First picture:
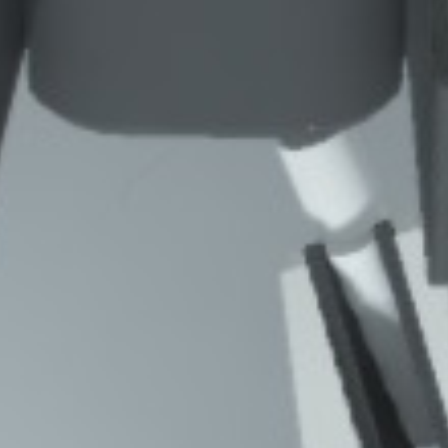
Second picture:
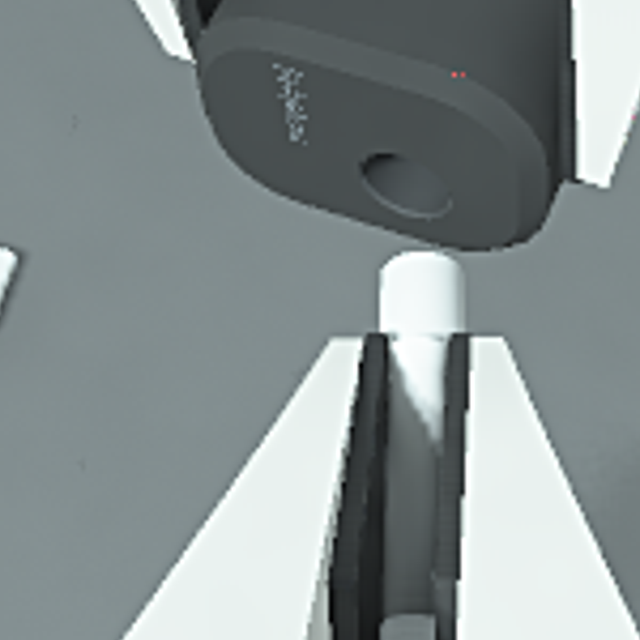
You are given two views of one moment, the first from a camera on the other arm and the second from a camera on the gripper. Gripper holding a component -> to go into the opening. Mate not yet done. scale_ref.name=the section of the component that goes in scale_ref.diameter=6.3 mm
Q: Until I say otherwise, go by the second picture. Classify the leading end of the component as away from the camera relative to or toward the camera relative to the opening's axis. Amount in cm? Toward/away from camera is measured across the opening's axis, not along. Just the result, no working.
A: 0.01 cm away

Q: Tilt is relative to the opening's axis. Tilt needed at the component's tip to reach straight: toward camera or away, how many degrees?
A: Toward, 6°

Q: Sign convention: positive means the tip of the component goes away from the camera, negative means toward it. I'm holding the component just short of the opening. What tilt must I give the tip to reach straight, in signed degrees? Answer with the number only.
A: -6

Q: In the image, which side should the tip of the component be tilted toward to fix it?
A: Right

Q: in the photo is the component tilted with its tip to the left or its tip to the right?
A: left
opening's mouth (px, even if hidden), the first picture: (262, 67)
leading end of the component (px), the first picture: (312, 129)
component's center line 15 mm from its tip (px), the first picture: (374, 277)
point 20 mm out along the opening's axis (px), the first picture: (264, 282)
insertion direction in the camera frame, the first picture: [0.00, -0.94, -0.35]
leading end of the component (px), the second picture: (423, 273)
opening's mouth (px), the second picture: (404, 186)
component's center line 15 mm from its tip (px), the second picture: (419, 450)
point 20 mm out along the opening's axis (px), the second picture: (299, 399)
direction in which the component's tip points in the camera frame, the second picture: [0.00, -0.88, 0.48]
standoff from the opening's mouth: 0.61 cm
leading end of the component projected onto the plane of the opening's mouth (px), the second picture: (453, 210)
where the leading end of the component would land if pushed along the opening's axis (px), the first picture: (312, 61)
